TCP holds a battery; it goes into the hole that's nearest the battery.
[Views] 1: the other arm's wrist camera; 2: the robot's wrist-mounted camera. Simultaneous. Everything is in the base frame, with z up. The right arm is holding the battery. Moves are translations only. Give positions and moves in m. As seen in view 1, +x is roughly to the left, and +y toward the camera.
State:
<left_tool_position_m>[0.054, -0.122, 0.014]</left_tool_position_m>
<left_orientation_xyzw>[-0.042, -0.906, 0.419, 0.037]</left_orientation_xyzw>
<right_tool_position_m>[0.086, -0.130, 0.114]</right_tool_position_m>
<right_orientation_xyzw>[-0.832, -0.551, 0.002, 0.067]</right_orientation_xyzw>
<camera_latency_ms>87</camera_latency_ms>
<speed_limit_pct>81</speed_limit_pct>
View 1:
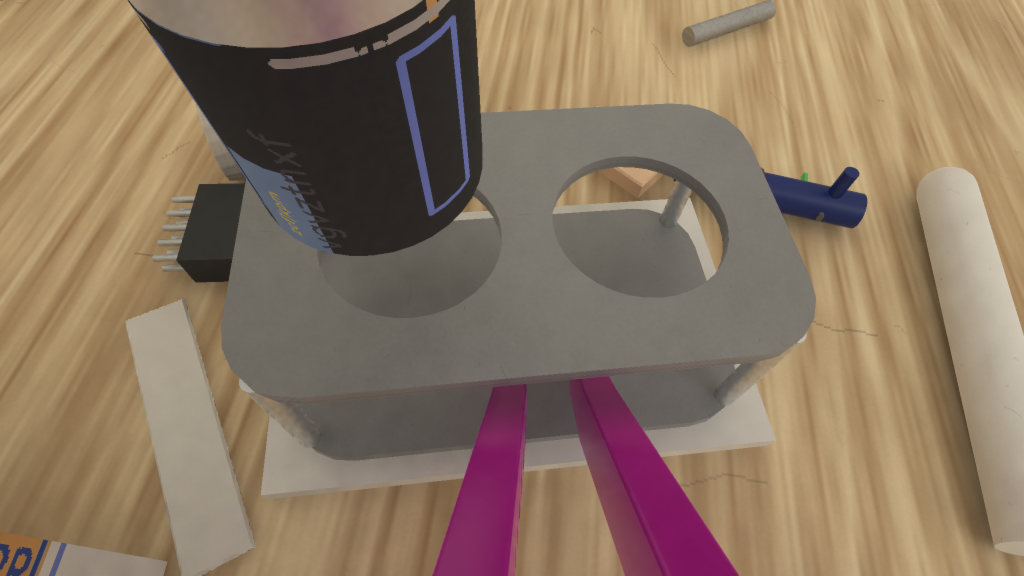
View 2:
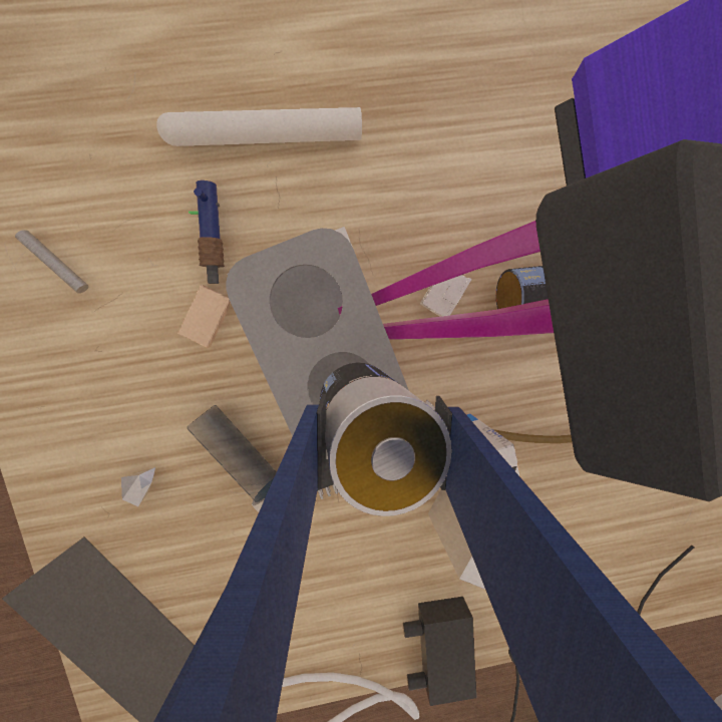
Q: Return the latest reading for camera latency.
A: 87 ms
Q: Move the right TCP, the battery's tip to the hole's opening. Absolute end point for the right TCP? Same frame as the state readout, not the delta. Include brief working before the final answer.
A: Now at [0.086, -0.130, 0.114]
Move by [-0.003, -0.005, -0.026]
x: 0.086 - 0.003 = 0.083
y: -0.130 - 0.005 = -0.135
z: 0.114 - 0.026 = 0.088
Answer: [0.083, -0.135, 0.088]
